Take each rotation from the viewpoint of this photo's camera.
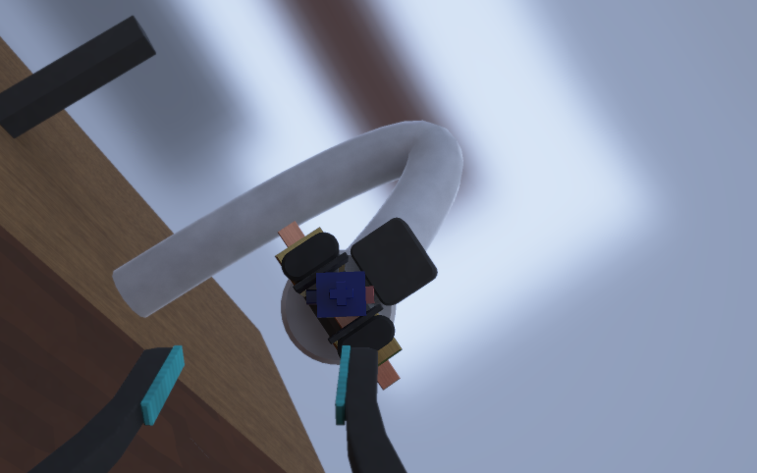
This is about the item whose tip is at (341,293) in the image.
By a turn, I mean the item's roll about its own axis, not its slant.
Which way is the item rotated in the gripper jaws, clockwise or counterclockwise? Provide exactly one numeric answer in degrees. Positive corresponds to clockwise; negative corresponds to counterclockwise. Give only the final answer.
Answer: 32
